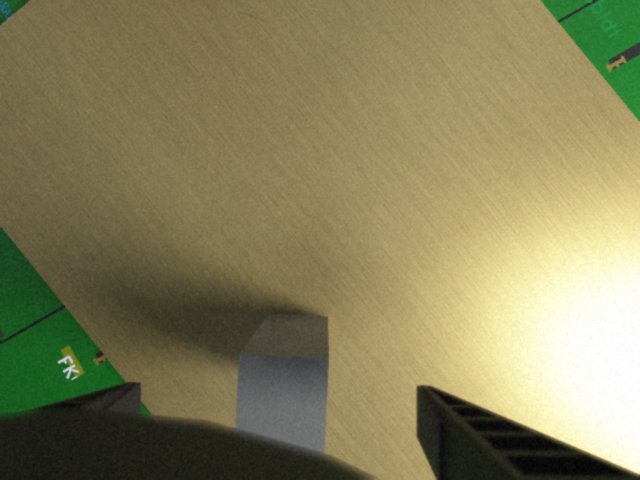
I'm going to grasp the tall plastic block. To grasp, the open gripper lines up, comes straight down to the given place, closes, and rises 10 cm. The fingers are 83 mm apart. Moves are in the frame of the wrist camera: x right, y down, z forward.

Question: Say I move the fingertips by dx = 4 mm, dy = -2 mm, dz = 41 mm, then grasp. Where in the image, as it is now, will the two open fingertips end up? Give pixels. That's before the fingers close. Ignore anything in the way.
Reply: [197, 360] and [402, 362]

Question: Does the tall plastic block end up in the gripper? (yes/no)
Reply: yes
